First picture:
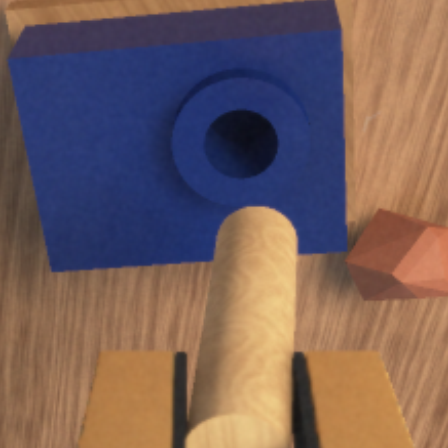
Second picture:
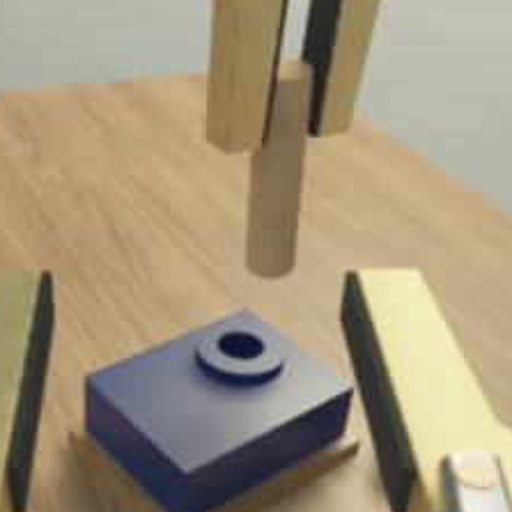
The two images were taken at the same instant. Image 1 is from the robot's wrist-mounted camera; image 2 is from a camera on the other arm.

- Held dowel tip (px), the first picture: (256, 242)
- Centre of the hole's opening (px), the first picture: (241, 144)
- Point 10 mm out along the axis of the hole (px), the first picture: (241, 168)
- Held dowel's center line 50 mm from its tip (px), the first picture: (237, 442)
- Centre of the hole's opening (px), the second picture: (240, 345)
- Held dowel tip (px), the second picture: (269, 264)
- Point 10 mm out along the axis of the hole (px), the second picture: (244, 315)
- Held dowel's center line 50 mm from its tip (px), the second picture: (283, 79)
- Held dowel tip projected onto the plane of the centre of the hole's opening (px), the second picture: (258, 351)
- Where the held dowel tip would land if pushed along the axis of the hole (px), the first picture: (254, 167)
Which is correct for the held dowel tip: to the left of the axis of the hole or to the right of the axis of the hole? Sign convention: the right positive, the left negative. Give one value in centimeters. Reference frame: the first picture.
0.24
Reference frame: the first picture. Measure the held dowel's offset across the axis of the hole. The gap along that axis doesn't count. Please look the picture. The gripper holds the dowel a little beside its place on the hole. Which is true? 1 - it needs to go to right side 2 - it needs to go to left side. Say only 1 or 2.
2
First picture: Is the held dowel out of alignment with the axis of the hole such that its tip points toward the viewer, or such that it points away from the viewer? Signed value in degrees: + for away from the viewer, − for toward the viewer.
0
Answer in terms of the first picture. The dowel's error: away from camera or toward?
Away from the camera.
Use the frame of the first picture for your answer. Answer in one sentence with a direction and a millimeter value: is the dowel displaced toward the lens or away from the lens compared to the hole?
It is displaced 4.6 mm away from the lens.
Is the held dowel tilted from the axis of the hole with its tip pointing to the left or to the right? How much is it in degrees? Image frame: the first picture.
Right, 3 degrees
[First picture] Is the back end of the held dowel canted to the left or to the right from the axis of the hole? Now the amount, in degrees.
Left, 3 degrees
